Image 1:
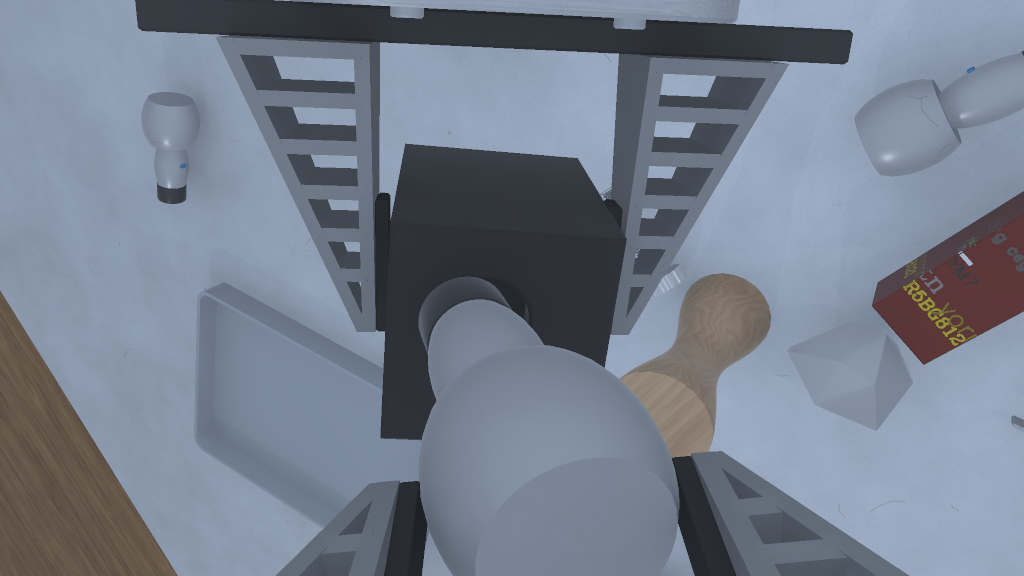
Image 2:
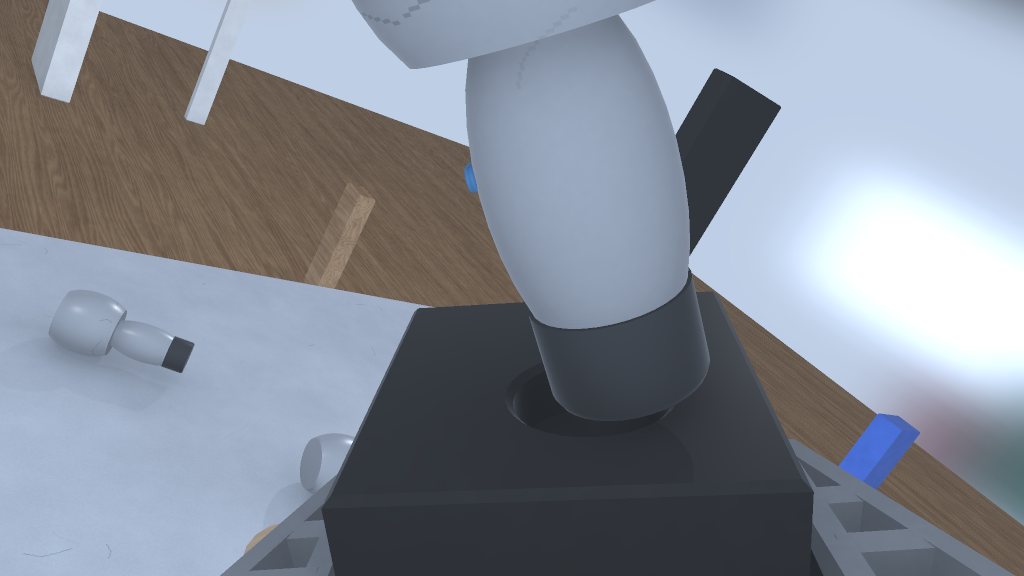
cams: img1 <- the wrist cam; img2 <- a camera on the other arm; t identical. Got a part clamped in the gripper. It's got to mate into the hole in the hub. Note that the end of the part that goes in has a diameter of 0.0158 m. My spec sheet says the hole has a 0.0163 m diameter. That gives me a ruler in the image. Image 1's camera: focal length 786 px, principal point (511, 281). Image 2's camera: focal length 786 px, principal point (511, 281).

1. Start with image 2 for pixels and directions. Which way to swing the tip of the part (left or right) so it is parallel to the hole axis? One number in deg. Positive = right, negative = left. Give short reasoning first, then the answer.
Tip at (630, 377)
30 mm back along its center line: (553, 78)
If it were straight, that would be at (617, 65)
The difference has a component of 65.3 px left
At about 11.73 px/mm, that's 65.3 / 11.73 = 5.6 mm
Its rear end leans asin(5.6 / 30) = 11° that way, so its tip points right
Answer: -11

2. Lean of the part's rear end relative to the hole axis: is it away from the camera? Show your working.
If it were straight, the part would be seen about 62° from end-on
It's seen about 61° from end-on
Its rear end leans 62 - 61 = 1° toward the camera, so its tip points away from the camera
Answer: No

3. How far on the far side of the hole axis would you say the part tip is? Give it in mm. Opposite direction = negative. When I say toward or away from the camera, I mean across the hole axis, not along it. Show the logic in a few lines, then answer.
Image 2: tip at (630, 377), hole at (591, 390)
Image 1: tip at (462, 316), hole at (483, 321)
Let g be the gap along the axis, d the offset away from image 2's camera, and s the offset to the right in image 2
s ≈ 4.0 mm
In image 2 it looks 1.2 mm out along the axis: 0.88 g + 0.48 d - 0.01 s = 1.2
In image 1 it looks -1.2 mm out along the axis: 0.45 g + 0.87 d - 0.19 s = -1.2
Solving: g = 2.3 mm, d = -1.7 mm
Answer: -1.7

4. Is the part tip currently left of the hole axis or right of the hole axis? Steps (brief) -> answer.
Tip at (630, 377), hole at (591, 390)
Gap along the axis ≈ 2.3 mm
Pushed straight in, it lands at (631, 397)
Its miss has a component of 40.0 px right
Scale that way ≈ 9.94 px/mm
Offset = 40.0 / 9.94 = 4.0 mm
Answer: Right
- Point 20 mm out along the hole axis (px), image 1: (489, 379)
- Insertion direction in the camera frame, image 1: [-0.08, -0.40, 0.91]
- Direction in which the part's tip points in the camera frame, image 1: [-0.26, -0.37, 0.89]
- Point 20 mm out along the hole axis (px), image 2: (579, 201)
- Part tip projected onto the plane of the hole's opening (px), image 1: (462, 311)

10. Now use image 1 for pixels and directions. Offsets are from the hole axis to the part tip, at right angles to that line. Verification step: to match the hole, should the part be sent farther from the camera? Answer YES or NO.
YES

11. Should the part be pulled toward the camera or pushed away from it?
pushed
